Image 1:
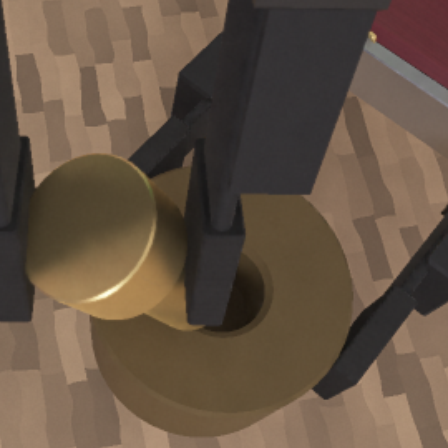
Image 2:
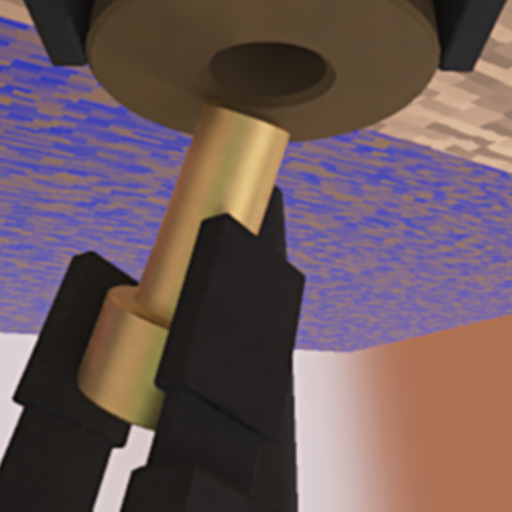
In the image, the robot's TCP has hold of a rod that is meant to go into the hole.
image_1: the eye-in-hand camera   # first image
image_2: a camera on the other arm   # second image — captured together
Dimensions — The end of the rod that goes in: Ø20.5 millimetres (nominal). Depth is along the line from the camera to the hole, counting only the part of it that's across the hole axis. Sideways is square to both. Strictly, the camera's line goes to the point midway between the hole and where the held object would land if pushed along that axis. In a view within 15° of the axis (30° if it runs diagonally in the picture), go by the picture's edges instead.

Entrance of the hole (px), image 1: x=220, y=285
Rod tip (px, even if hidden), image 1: x=191, y=295
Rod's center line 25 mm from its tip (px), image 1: x=156, y=272
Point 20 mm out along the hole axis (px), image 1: x=232, y=261
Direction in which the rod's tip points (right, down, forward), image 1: [0.45, 0.28, 0.85]
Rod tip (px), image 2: x=249, y=111
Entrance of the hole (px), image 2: x=267, y=77
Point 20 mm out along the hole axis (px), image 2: x=266, y=164
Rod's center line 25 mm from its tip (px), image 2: x=212, y=220
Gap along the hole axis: 3.9 mm
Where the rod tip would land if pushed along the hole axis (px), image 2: x=250, y=96
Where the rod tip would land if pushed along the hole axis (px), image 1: x=190, y=299
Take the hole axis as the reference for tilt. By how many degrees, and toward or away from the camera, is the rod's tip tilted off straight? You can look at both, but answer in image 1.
15 degrees, away from the camera.
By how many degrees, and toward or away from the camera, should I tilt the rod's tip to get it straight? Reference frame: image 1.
15 degrees, toward the camera.
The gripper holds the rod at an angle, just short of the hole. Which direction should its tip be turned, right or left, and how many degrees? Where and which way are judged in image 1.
Left, 23 degrees
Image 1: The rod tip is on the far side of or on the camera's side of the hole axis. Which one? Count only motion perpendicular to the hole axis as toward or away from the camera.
Camera's side
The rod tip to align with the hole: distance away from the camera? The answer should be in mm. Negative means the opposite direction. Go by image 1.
7.5
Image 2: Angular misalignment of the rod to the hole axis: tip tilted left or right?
Right
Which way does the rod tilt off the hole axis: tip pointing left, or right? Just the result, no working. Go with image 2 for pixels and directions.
Right
